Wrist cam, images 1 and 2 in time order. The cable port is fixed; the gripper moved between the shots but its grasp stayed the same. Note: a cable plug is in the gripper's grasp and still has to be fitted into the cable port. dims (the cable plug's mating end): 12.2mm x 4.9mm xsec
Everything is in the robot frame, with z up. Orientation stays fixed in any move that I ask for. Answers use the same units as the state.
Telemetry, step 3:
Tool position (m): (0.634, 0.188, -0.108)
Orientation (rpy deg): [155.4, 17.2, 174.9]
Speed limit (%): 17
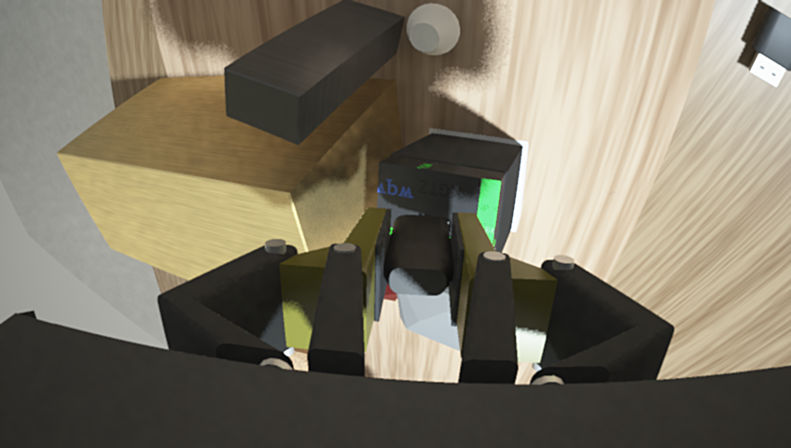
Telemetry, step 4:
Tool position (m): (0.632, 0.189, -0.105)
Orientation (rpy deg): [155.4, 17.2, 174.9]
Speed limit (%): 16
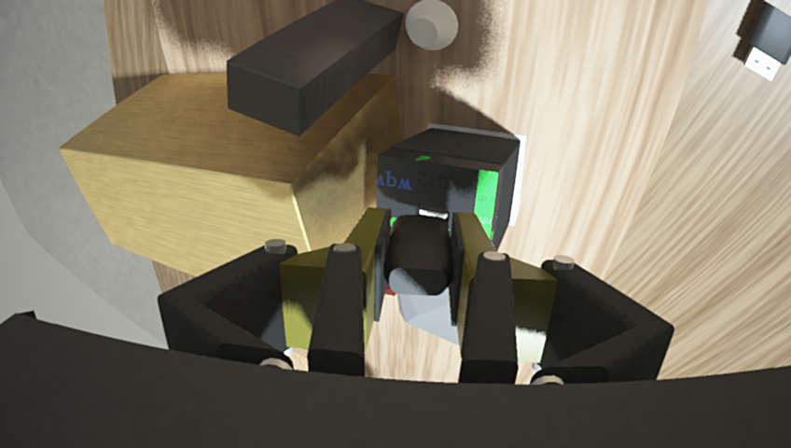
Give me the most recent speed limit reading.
16%
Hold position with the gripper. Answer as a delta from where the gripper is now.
(0.000, 0.000, 0.000)
